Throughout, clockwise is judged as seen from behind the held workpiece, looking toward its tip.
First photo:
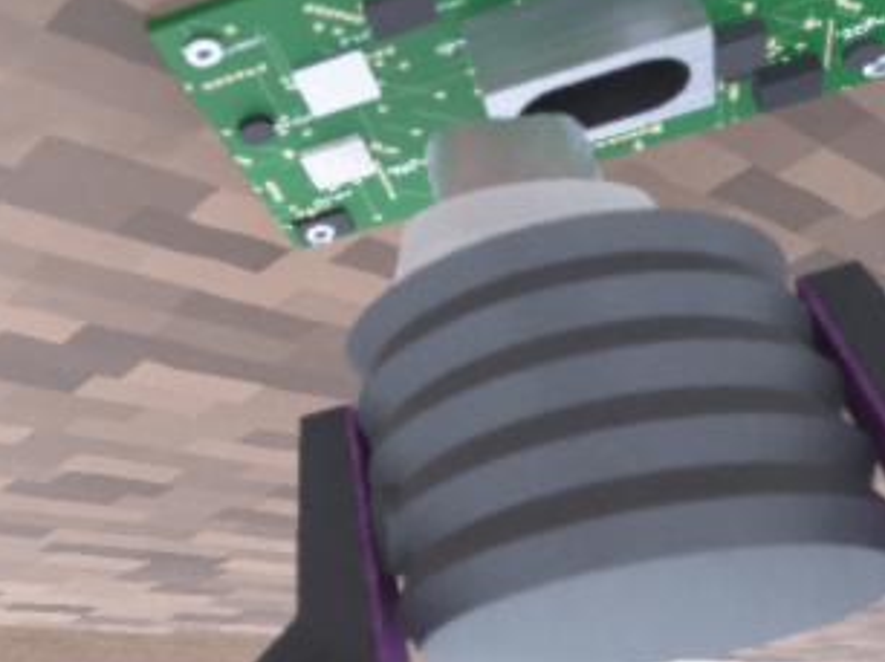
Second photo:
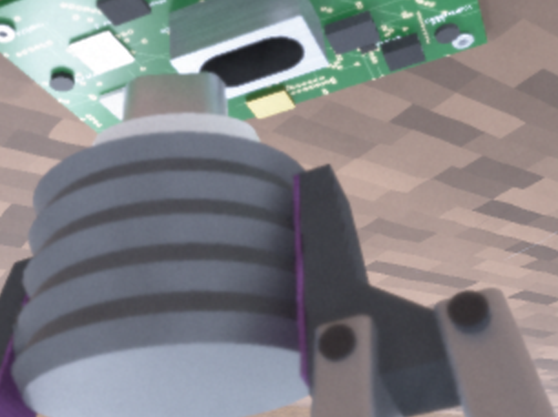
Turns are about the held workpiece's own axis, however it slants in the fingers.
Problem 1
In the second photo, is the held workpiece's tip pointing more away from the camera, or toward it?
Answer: away
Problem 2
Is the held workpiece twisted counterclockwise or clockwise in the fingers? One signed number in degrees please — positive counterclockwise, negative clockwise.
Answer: -23
